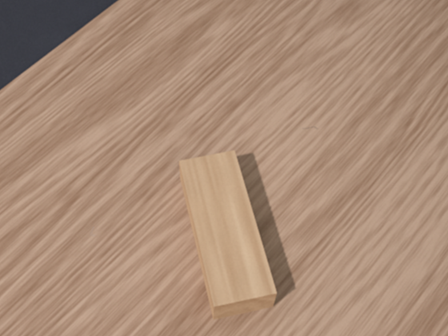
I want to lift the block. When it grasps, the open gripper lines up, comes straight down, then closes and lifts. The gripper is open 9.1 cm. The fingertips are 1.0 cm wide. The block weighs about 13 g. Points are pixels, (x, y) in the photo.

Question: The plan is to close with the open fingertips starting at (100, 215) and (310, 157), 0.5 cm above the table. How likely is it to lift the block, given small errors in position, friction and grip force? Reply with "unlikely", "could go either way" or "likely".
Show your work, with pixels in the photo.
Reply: Way in: clear.
The fingers overlap it by 1.0 cm from their tips.
Width at the pads: 2.3 cm
Once gripped, the pads press on it head-on.
Weight: about 13 g
Center of mass: (224, 231), 2.3 cm horizontally from the middle of where it's gripped
The pads can hold that.
Answer: likely
